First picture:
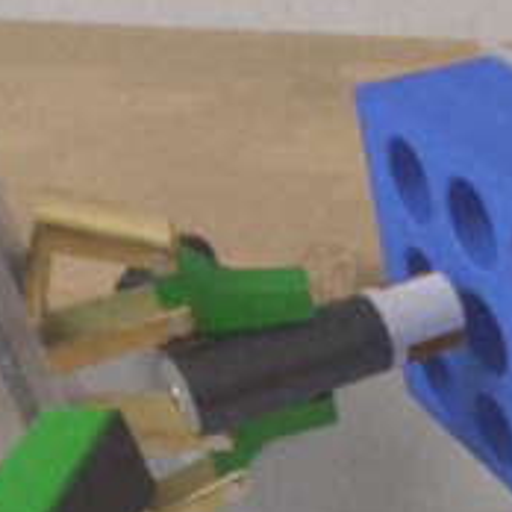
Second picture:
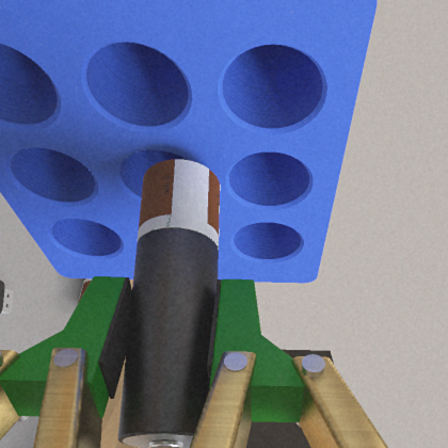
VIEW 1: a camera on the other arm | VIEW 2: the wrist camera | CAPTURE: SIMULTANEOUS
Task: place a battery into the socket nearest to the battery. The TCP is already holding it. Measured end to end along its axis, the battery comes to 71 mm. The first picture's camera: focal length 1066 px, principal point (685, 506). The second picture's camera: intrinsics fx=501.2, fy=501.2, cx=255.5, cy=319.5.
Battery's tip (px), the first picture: (444, 308)
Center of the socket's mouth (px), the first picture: (482, 335)
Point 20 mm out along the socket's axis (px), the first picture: (415, 360)
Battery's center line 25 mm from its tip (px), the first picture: (358, 336)
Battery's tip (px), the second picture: (182, 184)
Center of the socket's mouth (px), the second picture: (160, 181)
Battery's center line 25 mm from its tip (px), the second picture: (177, 263)
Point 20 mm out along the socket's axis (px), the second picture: (153, 238)
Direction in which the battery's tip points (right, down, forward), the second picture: [-0.01, -0.92, 0.40]
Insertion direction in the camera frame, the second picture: [0.02, -0.91, 0.42]
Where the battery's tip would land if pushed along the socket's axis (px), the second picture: (184, 166)
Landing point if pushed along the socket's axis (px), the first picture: (466, 300)
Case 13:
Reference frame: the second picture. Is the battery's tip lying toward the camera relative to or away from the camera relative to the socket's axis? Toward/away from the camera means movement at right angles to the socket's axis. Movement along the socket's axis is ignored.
Toward
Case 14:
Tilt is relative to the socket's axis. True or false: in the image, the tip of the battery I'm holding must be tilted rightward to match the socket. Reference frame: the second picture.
True
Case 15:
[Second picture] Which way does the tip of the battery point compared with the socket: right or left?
Left
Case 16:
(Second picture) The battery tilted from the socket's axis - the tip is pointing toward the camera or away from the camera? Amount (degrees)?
Toward, 1 degree
